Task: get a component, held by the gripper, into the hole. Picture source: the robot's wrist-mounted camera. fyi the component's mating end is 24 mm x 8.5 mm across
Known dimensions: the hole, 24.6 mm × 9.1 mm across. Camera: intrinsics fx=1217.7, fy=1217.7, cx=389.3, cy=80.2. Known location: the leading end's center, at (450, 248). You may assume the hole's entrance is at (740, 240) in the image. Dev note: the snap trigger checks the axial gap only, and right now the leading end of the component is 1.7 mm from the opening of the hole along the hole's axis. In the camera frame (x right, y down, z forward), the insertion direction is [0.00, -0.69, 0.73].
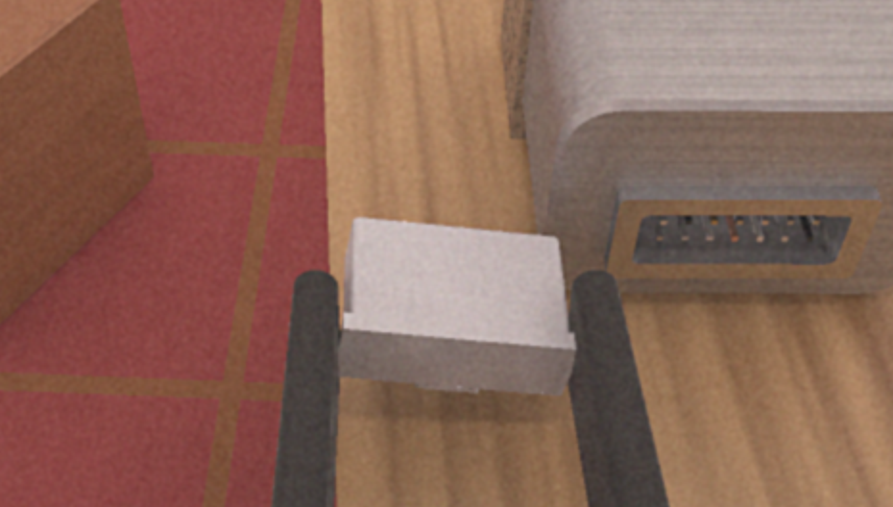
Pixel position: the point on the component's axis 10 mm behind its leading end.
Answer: (453, 319)
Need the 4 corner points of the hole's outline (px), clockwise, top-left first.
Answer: (641, 215), (854, 215), (834, 264), (630, 264)
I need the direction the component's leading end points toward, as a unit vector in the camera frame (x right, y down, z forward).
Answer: [0.00, -0.69, 0.73]
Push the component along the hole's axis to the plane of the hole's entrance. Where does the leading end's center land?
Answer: (450, 237)
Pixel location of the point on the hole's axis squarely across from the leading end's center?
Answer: (743, 252)
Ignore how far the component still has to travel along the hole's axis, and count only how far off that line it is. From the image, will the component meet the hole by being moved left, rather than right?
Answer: No
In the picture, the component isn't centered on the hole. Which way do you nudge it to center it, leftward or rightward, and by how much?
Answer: Rightward, 33.4 mm
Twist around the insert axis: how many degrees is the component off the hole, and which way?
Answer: 9°, clockwise
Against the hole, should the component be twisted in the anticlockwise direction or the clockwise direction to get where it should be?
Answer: anticlockwise
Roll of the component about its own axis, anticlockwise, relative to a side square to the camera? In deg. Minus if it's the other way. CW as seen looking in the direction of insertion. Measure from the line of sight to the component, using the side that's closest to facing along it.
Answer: -12
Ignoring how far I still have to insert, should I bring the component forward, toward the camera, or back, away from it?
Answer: I should bring it back.
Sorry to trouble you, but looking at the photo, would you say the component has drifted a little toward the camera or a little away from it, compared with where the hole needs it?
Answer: toward
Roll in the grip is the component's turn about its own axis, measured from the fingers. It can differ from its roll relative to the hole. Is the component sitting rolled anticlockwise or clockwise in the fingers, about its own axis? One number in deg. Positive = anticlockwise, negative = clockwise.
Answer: -9
